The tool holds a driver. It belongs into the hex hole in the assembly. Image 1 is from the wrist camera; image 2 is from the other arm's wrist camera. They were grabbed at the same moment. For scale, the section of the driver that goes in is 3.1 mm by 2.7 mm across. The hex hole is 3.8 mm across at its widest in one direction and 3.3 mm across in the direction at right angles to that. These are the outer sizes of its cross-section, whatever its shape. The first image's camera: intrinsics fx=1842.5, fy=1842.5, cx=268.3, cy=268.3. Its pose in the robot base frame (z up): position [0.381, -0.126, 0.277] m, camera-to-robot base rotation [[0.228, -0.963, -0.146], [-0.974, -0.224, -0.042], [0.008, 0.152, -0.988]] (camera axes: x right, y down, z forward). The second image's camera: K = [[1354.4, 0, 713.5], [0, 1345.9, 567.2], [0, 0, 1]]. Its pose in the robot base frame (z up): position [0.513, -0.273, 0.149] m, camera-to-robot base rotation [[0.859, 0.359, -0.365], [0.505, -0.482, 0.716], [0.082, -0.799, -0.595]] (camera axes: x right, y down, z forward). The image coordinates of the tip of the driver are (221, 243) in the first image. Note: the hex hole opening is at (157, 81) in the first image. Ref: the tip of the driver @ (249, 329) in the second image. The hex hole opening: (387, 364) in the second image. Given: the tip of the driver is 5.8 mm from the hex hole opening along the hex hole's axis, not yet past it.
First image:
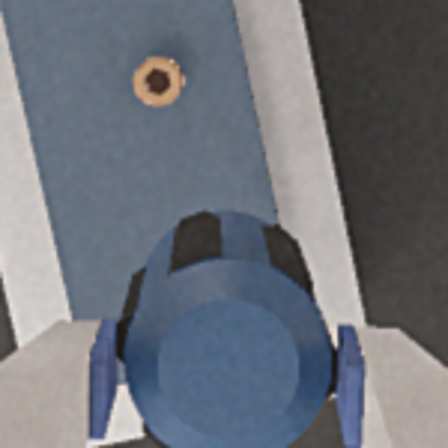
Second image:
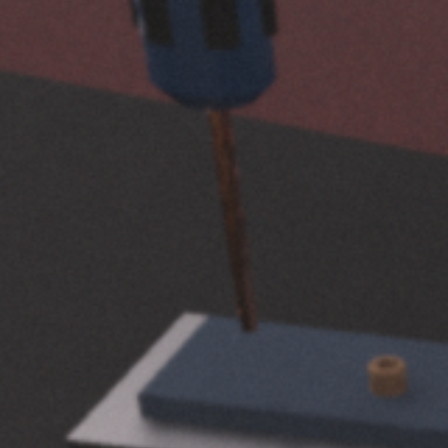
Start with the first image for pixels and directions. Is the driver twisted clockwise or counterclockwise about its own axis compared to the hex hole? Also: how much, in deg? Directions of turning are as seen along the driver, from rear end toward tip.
Unclear from this view: probably between 9° clockwise and 21° counterclockwise. A closer look or another angle would help.
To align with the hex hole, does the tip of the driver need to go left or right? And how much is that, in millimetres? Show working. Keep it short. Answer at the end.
Tip at (221, 243), hex hole at (157, 81)
Gap along the axis ≈ 5.8 mm
Pushed straight in, it lands at (222, 237)
Its miss has a component of 63.6 px right
Scale that way ≈ 7.54 px/mm
Offset = 63.6 / 7.54 = 8.4 mm
So: 8.4 mm left
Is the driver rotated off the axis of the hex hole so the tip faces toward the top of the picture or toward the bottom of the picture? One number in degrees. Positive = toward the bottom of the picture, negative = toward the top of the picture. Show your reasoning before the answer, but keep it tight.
Tip at (221, 243)
50 mm back along its center line: (224, 305)
If it were straight, that would be at (213, 310)
The difference has a component of 4.9 px toward the top of the picture
At about 9.51 px/mm, that's 4.9 / 9.51 = 0.5 mm
Its rear end leans asin(0.5 / 50) = 1° that way, so its tip points toward the bottom of the picture
So: 1
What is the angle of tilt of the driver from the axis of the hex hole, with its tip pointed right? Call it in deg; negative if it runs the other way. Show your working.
Tip at (221, 243)
50 mm back along its center line: (224, 305)
If it were straight, that would be at (213, 310)
The difference has a component of 11.7 px right
At about 9.66 px/mm, that's 11.7 / 9.66 = 1.2 mm
Its rear end leans asin(1.2 / 50) = 1° that way, so its tip points left
So: -1
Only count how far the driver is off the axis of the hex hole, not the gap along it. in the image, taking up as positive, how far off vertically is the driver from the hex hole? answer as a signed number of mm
-20.7 mm
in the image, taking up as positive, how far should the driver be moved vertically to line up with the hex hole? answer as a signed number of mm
+20.7 mm
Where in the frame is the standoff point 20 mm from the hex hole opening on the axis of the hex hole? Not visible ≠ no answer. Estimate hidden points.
(149, 90)
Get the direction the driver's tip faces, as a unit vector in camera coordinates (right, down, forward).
[-0.03, -0.14, 0.99]
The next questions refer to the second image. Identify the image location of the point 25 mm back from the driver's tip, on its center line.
(229, 188)
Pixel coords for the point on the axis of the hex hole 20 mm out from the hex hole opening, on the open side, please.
(379, 256)
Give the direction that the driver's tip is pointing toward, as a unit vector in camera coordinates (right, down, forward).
[-0.08, 0.78, 0.62]
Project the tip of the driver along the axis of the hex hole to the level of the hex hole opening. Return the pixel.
(253, 359)
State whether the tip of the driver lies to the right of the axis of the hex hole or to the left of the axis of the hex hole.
Left
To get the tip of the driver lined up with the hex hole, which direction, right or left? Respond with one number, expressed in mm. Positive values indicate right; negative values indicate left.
22.0
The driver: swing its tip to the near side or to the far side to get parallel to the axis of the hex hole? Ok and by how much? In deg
1° to the near side
